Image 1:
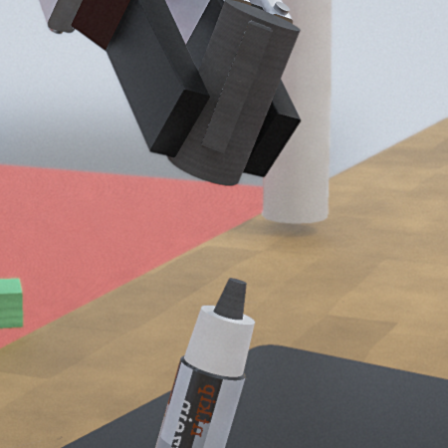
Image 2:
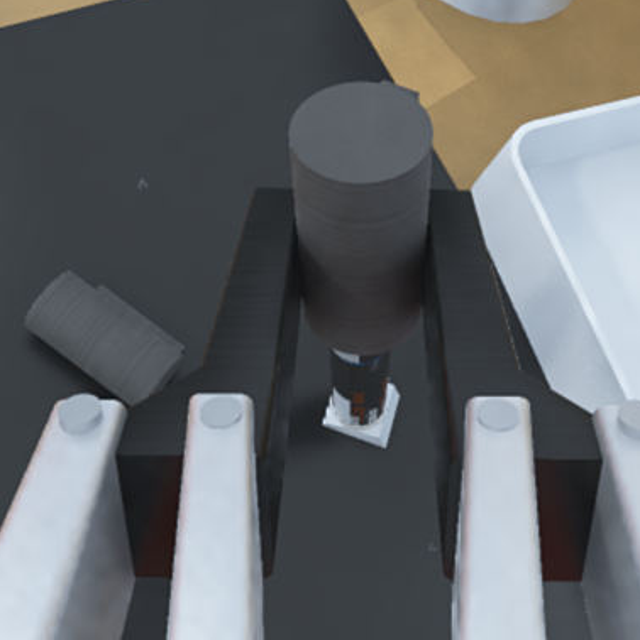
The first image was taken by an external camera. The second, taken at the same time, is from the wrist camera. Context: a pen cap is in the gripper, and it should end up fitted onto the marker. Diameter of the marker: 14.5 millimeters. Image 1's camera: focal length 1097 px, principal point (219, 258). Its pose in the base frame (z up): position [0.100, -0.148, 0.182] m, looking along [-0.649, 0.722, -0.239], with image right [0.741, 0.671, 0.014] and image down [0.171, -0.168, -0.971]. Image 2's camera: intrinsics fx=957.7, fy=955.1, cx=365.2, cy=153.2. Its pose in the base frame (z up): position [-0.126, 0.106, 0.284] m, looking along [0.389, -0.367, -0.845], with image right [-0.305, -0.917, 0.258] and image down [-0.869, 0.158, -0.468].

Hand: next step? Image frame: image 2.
Swing the pen cap's back end 11° toward the viewer, pivoting on its leading end. Shift the pen cap 28.8 mm away from the viewer. Then slide it straight on.
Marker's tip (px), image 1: (237, 280)
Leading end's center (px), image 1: (202, 169)
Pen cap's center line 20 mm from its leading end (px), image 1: (231, 96)
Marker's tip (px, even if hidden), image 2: (359, 215)
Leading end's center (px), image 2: (362, 305)
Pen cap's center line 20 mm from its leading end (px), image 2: (361, 229)
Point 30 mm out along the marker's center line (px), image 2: (359, 130)
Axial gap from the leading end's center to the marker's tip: 20.4 mm
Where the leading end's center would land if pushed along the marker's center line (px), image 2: (362, 351)
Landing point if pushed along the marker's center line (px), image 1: (181, 246)
